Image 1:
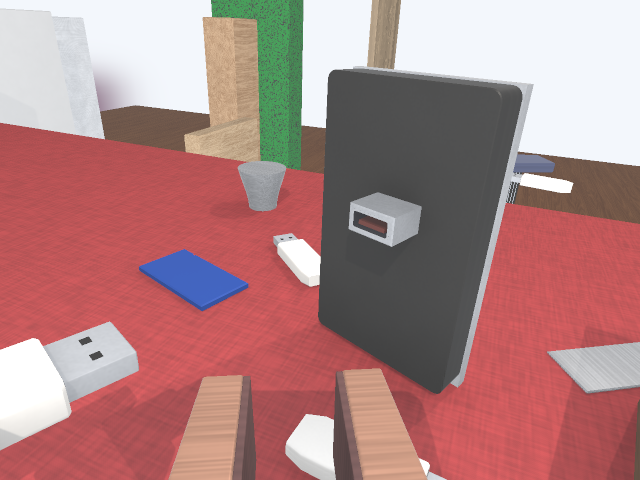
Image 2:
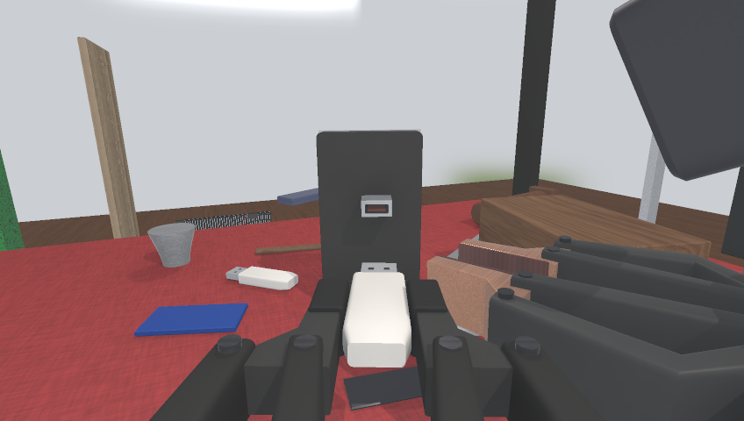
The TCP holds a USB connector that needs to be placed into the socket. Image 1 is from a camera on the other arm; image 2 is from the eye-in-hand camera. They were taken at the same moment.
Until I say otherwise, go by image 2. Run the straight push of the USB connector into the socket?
No. Shift the USB connector 0.33 cm toward the top of the picture. Then push it straight in.
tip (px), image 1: (124, 344)
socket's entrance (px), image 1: (369, 224)
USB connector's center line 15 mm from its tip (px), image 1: (33, 382)
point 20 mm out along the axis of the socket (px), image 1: (323, 244)
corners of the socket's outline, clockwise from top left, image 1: (354, 210), (388, 222), (386, 239), (352, 225)
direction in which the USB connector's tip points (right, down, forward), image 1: [0.72, -0.26, 0.65]
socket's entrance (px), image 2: (376, 208)
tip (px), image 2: (379, 268)
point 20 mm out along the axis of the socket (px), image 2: (377, 218)
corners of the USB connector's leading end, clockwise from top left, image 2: (361, 262), (396, 262), (396, 274), (362, 274)
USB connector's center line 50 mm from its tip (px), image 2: (376, 352)
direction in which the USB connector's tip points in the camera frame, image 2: [0.03, -0.23, 0.97]
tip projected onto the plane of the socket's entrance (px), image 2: (376, 214)
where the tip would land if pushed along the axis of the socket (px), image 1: (368, 234)
